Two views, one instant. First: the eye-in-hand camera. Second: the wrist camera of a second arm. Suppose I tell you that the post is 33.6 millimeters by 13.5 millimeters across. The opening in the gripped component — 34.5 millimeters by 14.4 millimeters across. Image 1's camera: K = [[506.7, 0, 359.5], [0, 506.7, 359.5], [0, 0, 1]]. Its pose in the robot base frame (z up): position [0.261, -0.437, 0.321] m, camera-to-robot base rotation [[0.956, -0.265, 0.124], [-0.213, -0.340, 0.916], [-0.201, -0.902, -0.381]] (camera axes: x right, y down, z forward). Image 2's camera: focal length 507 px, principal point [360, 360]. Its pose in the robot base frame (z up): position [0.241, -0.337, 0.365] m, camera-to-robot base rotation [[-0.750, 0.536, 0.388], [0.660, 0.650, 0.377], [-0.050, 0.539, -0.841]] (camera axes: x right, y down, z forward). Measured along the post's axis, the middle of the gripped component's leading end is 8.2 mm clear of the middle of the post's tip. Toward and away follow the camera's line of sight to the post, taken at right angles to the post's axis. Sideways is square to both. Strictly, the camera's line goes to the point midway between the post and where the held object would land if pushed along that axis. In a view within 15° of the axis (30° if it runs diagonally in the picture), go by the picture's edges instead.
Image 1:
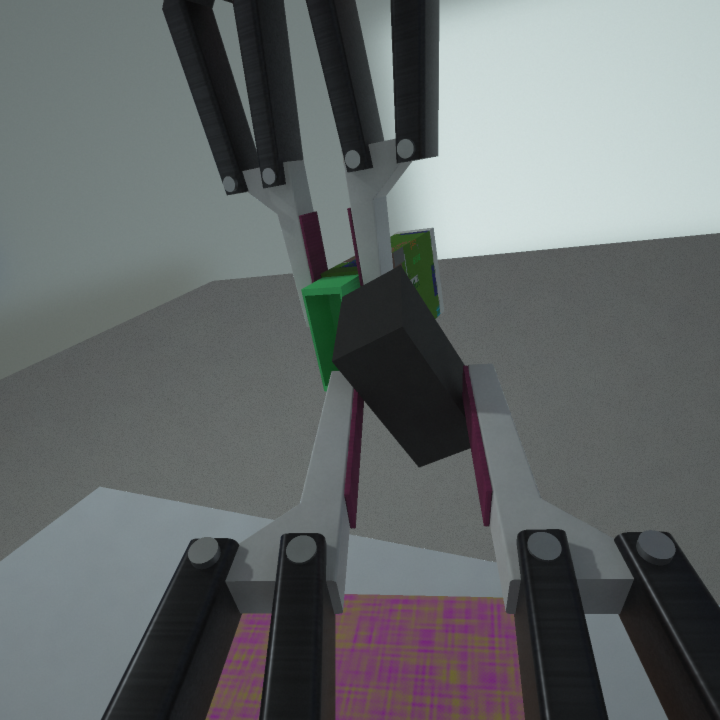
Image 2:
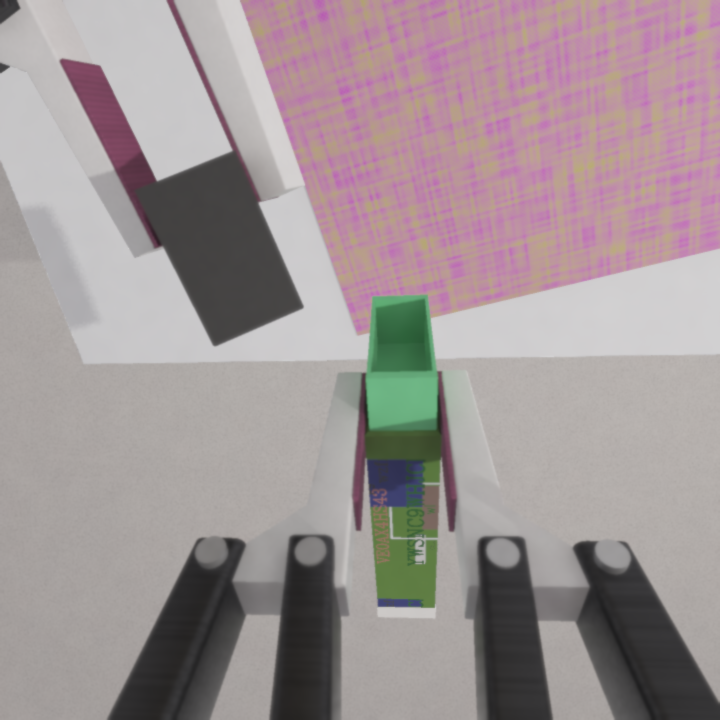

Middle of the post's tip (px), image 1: [332, 342]
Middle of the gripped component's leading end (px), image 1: [408, 335]
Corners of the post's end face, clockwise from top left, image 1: [300, 289], [340, 286], [362, 393], [324, 391]
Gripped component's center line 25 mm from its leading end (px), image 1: [411, 399]
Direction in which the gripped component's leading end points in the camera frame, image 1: [0.05, -0.60, 0.80]
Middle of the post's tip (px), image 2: [400, 331]
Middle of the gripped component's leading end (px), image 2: [259, 313]
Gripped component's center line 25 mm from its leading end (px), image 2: [203, 192]
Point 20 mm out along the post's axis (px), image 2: [398, 243]
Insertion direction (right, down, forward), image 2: [0.06, 0.82, 0.56]
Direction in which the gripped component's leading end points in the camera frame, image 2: [0.37, 0.89, 0.28]
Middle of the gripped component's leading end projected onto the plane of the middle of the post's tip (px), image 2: [266, 346]
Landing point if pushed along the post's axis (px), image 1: [418, 324]

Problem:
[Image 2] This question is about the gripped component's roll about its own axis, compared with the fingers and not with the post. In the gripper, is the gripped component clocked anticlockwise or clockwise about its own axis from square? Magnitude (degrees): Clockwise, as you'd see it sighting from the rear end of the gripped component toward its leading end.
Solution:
Anticlockwise, 27°

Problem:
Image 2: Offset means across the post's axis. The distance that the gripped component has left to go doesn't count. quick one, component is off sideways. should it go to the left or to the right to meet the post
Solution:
to the right

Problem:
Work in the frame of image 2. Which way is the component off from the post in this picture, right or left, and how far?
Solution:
Left, 28.9 mm

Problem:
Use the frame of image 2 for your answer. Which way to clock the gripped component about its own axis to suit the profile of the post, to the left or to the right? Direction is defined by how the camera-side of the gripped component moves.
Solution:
Left

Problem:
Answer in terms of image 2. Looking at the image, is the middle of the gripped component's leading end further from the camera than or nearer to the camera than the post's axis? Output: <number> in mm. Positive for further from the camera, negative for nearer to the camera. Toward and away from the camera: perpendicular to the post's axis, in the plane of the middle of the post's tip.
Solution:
-0.5

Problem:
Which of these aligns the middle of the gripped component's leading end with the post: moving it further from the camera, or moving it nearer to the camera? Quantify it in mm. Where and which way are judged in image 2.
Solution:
Further, 0.5 mm

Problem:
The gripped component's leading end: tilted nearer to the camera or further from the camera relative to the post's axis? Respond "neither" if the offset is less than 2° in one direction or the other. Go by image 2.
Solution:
Nearer

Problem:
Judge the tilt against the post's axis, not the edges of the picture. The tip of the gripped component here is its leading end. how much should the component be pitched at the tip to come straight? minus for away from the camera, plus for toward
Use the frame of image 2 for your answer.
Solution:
-18°

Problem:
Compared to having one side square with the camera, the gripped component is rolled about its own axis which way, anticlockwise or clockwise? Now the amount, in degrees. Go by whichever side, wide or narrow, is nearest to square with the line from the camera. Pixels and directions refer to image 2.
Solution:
Clockwise, 3°
